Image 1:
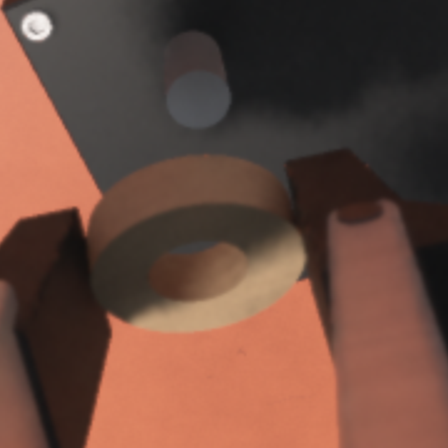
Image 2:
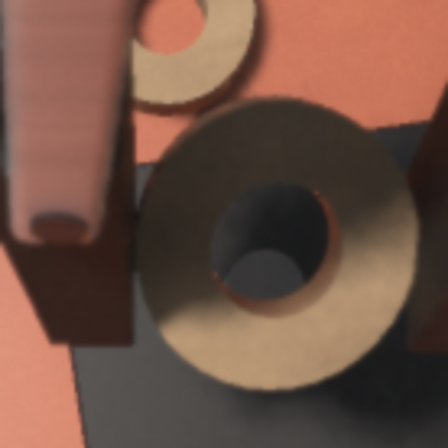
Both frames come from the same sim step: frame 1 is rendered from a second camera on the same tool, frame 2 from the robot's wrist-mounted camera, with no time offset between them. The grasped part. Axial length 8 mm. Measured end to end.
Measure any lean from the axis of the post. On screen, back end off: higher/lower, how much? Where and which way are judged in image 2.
Lower, 18°

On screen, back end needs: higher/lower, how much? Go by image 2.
Higher, 18°

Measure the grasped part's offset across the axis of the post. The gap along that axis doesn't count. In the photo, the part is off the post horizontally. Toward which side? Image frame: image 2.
The left side

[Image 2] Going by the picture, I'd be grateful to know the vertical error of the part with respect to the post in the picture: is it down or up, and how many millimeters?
Up, 1 mm

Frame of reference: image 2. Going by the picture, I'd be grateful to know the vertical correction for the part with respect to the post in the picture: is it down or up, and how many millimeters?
Down, 1 mm

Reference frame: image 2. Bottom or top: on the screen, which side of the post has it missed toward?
top
